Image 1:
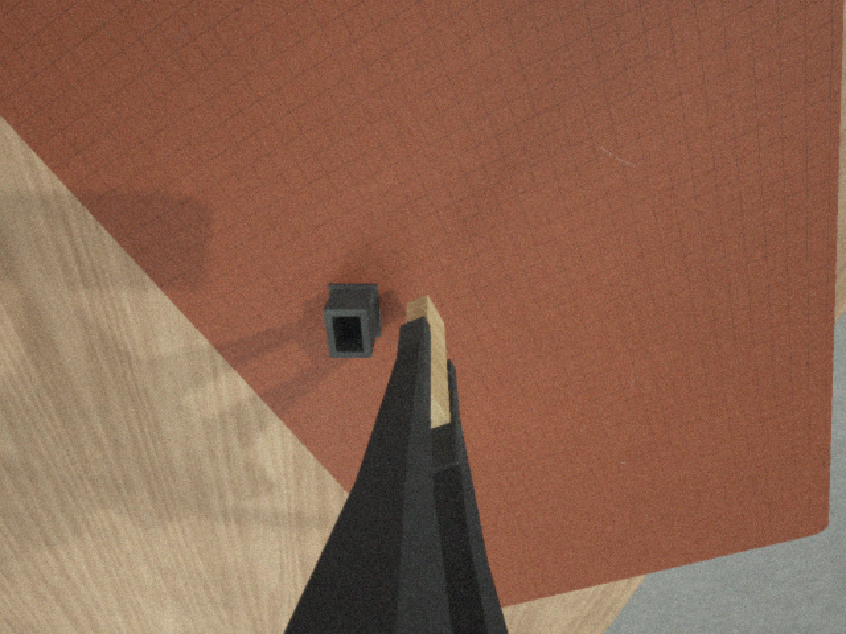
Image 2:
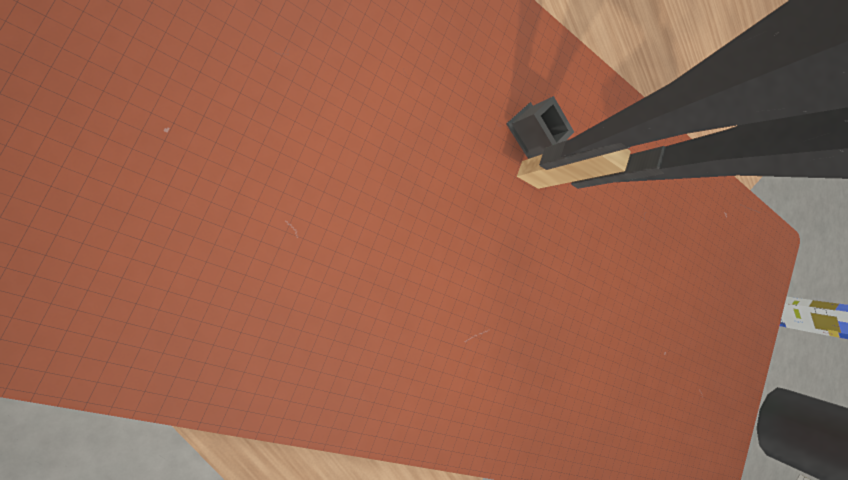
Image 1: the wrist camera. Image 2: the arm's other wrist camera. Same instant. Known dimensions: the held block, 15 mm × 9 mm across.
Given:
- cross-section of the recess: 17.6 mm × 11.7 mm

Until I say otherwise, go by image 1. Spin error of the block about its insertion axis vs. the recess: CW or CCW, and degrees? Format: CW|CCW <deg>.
CCW 27

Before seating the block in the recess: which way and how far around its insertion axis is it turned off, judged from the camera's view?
counterclockwise 27°

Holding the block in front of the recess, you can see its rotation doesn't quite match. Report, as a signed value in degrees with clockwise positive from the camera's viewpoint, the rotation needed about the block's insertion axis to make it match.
+27 degrees

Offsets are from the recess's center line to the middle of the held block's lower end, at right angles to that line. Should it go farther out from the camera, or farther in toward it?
Farther out from the camera, 17.7 mm.

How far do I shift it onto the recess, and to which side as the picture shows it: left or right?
29.9 mm to the left
